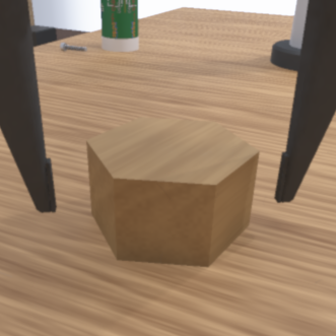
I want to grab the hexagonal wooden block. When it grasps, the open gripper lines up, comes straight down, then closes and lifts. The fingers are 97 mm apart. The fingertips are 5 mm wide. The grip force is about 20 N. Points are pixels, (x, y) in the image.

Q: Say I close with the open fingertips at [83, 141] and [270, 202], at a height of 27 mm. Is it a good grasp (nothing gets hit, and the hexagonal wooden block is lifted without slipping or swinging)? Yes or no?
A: Yes
